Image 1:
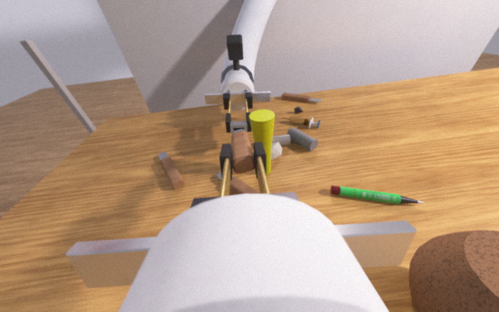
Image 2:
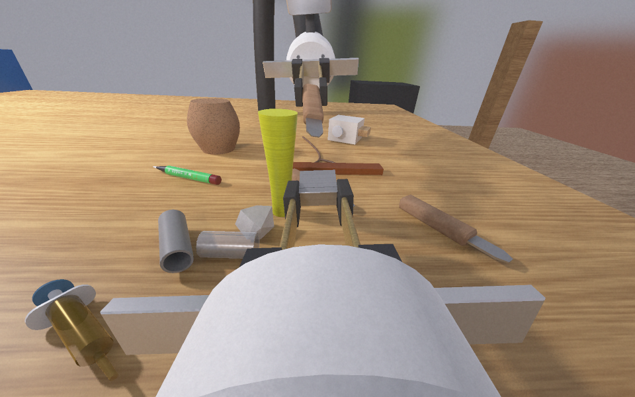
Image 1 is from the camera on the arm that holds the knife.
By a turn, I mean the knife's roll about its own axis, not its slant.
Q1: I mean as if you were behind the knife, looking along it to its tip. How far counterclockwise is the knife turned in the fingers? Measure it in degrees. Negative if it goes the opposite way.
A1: 13

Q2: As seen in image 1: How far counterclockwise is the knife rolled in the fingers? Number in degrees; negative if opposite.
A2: 13

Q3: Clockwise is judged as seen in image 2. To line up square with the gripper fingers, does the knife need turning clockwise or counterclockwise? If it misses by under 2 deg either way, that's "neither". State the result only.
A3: Counterclockwise
